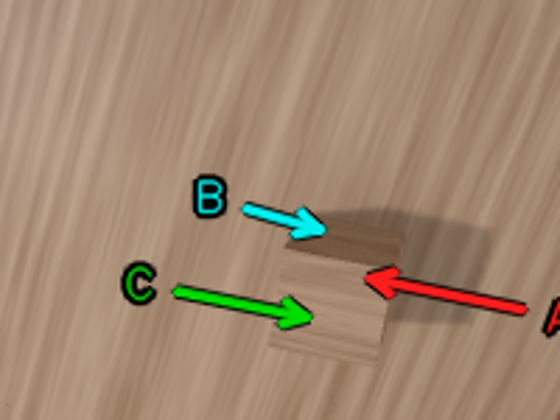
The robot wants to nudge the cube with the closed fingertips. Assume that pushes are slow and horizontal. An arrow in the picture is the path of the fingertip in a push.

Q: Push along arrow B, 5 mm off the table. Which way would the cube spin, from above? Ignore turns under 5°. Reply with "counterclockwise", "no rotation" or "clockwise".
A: clockwise
